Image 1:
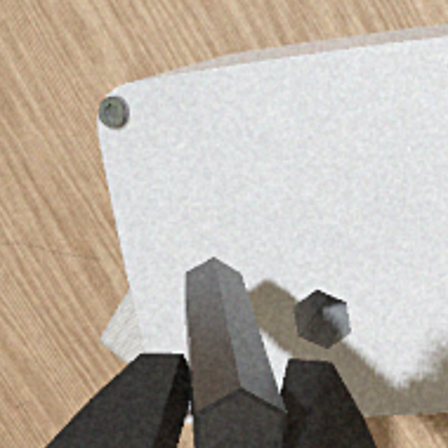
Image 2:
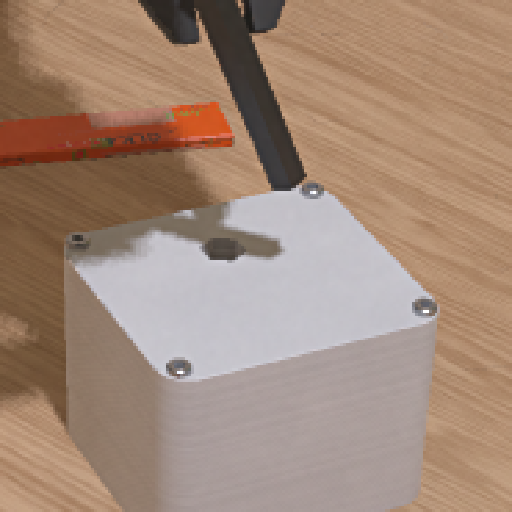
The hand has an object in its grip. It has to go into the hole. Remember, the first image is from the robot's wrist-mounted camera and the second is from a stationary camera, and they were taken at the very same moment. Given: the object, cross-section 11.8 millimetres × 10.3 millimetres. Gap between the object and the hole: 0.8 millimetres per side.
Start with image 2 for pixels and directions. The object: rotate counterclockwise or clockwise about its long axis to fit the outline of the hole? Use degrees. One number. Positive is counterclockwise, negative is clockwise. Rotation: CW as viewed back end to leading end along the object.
12

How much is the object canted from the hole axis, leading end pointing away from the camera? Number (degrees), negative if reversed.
13

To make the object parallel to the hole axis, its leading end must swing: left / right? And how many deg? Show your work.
Leading end at (287, 178)
50 mm back along its center line: (229, 36)
If it were straight, that would be at (295, 6)
The difference has a component of 65.5 px left
At about 3.88 px/mm, that's 65.5 / 3.88 = 16.9 mm
Its back end leans asin(16.9 / 50) = 20° that way, so its leading end points right
Final answer: 20 degrees left

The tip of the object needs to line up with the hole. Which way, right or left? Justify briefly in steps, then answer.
Leading end at (287, 178), hole at (223, 249)
Gap along the axis ≈ 30.4 mm
Pushed straight in, it lands at (283, 273)
Its miss has a component of 60.8 px right
Scale that way ≈ 3.5 px/mm
Offset = 60.8 / 3.5 = 17.4 mm
Final answer: left

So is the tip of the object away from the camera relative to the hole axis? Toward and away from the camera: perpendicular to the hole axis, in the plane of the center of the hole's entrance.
no

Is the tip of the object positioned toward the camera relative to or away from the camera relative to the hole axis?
toward
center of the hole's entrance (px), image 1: (322, 319)
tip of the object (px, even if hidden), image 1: (212, 288)
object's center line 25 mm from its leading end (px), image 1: (219, 325)
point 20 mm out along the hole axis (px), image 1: (297, 355)
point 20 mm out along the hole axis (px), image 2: (224, 187)
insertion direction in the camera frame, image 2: [-0.06, 0.72, 0.69]
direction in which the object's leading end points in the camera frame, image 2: [0.28, 0.53, 0.81]
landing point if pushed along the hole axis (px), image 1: (262, 241)
